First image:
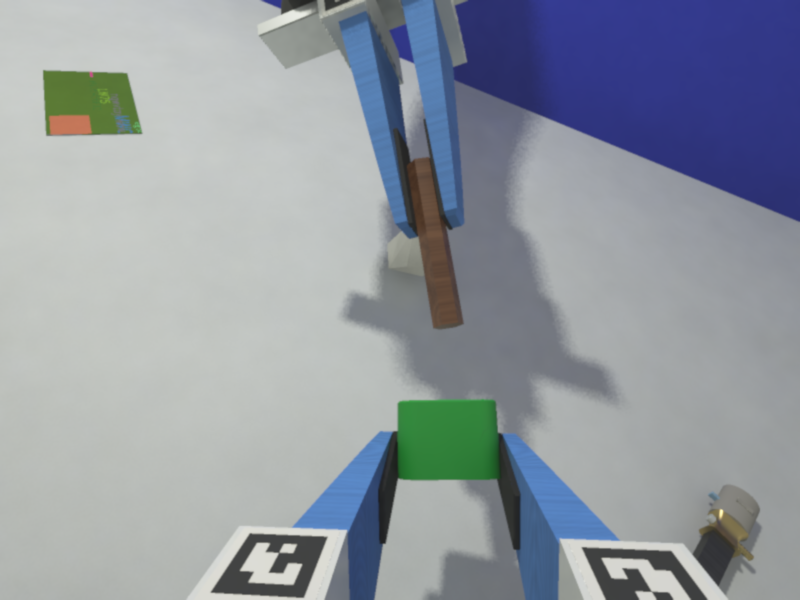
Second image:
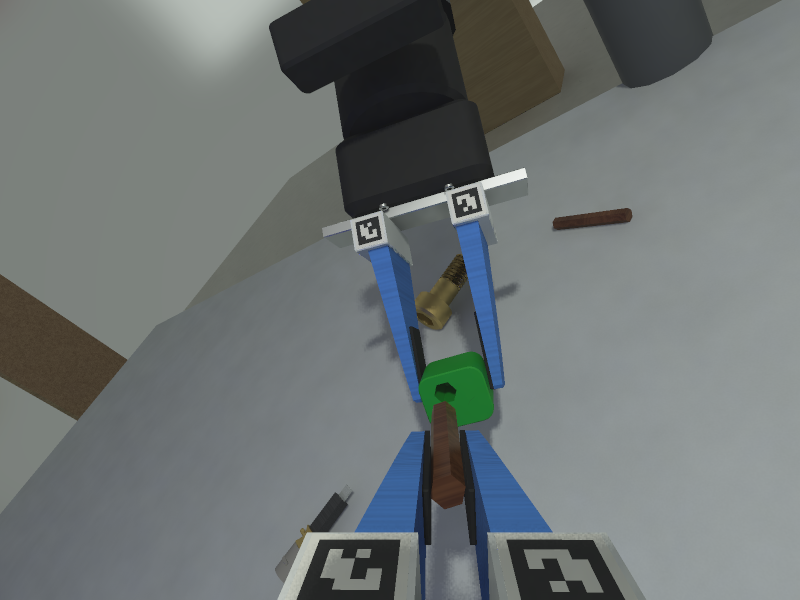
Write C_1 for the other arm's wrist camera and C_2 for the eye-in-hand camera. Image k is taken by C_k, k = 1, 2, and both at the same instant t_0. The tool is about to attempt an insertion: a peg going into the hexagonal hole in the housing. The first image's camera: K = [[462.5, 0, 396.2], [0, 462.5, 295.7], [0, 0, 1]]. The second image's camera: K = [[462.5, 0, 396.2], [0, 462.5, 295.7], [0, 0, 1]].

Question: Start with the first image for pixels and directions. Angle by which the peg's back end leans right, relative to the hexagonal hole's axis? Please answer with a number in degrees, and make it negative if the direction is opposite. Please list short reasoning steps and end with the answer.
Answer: Tip at (448, 326)
50 mm back along its center line: (424, 184)
If it were straight, that would be at (442, 185)
The difference has a component of 18.1 px left
At about 2.9 px/mm, that's 18.1 / 2.9 = 6.2 mm
Its back end leans asin(6.2 / 50) = 7° that way, so its tip points right
So: -7

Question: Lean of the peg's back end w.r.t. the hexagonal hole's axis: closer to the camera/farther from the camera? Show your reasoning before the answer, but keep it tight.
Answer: Tip at (448, 326)
50 mm back along its center line: (424, 184)
If it were straight, that would be at (442, 185)
The difference has a component of 3.8 px closer to the camera
At about 1.47 px/mm, that's 3.8 / 1.47 = 2.6 mm
Its back end leans asin(2.6 / 50) = 3° that way, so its tip points farther from the camera
So: closer

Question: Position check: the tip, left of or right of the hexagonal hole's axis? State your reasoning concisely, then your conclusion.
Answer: Tip at (448, 326), hexagonal hole at (456, 401)
Gap along the axis ≈ 23.3 mm
Pushed straight in, it lands at (451, 401)
Its miss has a component of 5.0 px left
Scale that way ≈ 3.3 px/mm
Offset = 5.0 / 3.3 = 1.5 mm
So: left

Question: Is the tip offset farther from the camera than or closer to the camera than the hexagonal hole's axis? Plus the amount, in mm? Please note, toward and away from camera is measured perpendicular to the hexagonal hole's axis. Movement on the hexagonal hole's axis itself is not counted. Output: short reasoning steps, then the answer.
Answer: The first image: tip at (448, 326), hexagonal hole at (456, 401)
The second image: tip at (443, 413), hexagonal hole at (445, 392)
Let g be the gap along the axis, d the offset away from the first image's camera, and s the offset to the right in the first image
s ≈ -1.5 mm
In the first image it looks 23.3 mm out along the axis: 1.0 g - 0.06 d = 23.3
In the second image it looks 7.6 mm out along the axis: 0.39 g + 0.83 d + 0.39 s = 7.6
Solving: g = 23.2 mm, d = -1.1 mm
So: 1.1 mm closer
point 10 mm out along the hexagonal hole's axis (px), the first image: (455, 368)
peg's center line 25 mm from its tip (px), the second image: (444, 440)
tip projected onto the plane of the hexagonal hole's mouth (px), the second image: (448, 389)

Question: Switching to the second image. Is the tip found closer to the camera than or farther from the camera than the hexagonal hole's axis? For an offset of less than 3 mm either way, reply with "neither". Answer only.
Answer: neither

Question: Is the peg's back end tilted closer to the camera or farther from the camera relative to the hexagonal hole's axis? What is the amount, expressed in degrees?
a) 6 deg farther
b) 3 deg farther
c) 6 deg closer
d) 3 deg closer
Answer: c

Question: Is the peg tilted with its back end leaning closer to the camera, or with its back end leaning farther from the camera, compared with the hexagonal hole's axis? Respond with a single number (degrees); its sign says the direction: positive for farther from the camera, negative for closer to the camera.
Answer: -6
